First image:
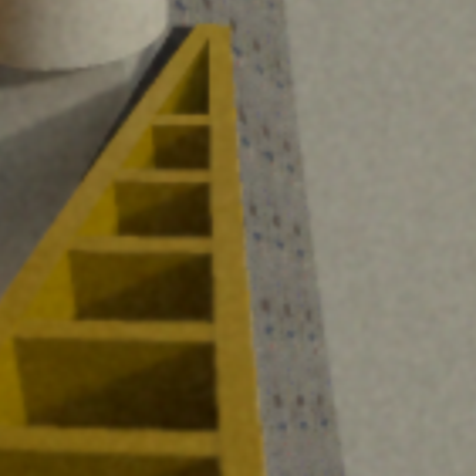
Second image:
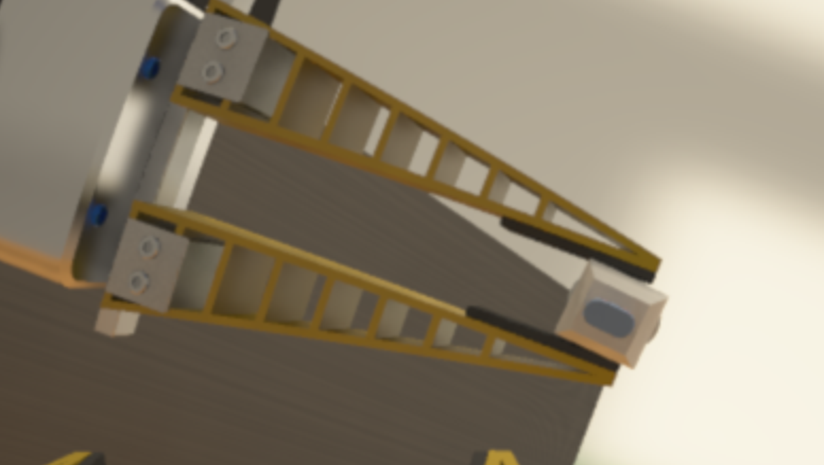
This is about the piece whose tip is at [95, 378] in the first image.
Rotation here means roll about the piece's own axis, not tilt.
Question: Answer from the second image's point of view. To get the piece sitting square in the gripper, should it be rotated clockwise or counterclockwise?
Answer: counterclockwise
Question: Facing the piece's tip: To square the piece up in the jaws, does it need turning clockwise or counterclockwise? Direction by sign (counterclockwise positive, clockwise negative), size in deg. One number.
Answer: 4.5
